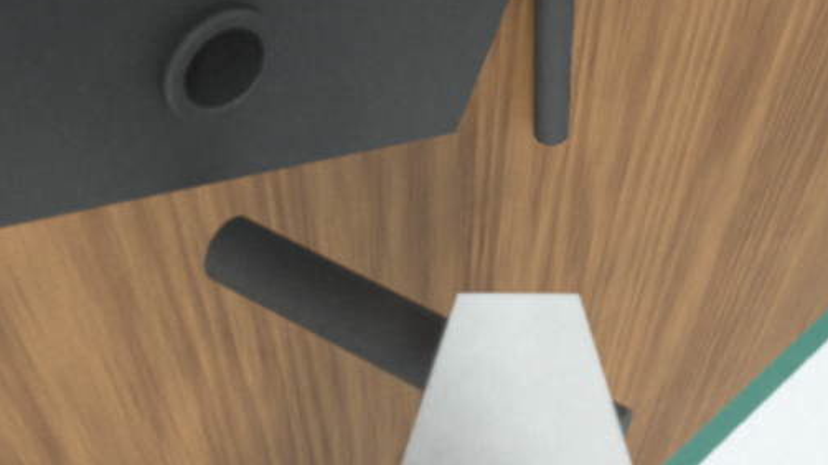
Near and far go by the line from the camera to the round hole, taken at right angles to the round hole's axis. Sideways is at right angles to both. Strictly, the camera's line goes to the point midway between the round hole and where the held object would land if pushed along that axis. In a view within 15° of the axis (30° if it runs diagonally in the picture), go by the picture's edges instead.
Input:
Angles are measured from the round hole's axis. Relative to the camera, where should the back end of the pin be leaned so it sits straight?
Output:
Toward the camera
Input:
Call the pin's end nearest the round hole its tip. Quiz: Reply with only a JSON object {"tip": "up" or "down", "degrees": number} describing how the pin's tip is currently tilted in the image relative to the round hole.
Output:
{"tip": "down", "degrees": 15}
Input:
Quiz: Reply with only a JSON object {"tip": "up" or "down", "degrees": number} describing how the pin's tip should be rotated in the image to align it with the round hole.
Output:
{"tip": "up", "degrees": 15}
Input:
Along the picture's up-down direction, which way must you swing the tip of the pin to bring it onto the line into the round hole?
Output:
Upward
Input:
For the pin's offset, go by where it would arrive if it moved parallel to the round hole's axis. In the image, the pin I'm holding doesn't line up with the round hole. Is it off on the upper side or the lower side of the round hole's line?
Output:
lower
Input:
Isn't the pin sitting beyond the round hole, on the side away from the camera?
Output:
Yes
